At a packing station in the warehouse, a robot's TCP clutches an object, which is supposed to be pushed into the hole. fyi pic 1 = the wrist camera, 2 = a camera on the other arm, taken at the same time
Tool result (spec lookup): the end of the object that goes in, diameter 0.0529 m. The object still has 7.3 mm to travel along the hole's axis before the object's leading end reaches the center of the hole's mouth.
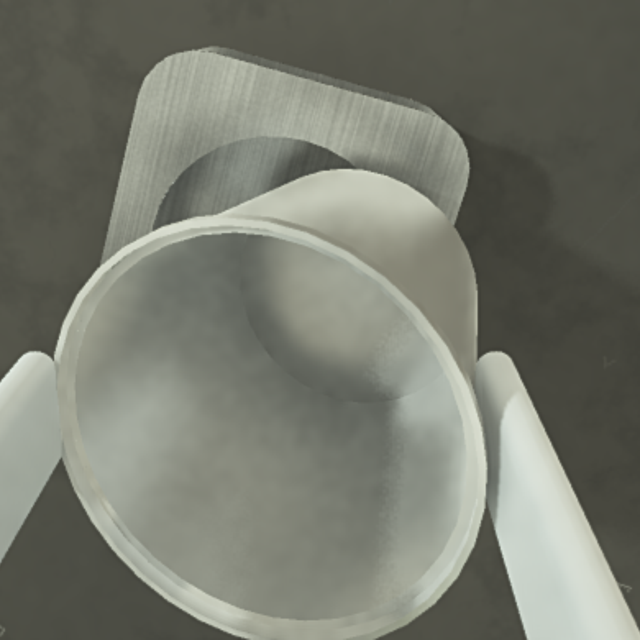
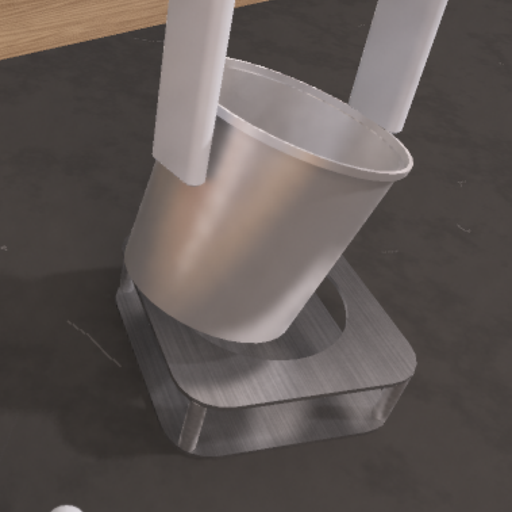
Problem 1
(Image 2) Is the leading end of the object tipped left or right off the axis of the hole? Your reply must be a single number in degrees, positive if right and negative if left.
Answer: -11
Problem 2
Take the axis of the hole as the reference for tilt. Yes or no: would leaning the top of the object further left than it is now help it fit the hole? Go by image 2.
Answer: yes
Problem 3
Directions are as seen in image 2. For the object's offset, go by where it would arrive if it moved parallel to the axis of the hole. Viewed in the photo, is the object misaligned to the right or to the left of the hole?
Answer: Left
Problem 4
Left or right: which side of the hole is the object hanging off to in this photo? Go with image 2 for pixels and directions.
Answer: left
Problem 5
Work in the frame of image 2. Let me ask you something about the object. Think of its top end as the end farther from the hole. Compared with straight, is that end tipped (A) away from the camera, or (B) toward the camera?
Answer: A
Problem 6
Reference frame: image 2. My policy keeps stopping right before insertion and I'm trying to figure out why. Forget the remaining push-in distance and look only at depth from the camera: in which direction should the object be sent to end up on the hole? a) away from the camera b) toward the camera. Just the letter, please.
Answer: a
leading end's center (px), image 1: [351, 290]
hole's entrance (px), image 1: [273, 259]
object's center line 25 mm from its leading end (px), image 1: [316, 341]
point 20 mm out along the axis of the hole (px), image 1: [264, 296]
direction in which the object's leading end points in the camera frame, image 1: [0.27, -0.17, 0.95]
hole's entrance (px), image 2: [256, 292]
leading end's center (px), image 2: [207, 282]
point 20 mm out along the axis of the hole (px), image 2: [272, 242]
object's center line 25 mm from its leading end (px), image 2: [244, 211]
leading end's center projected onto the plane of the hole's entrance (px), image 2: [203, 300]
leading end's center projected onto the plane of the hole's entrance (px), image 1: [350, 277]
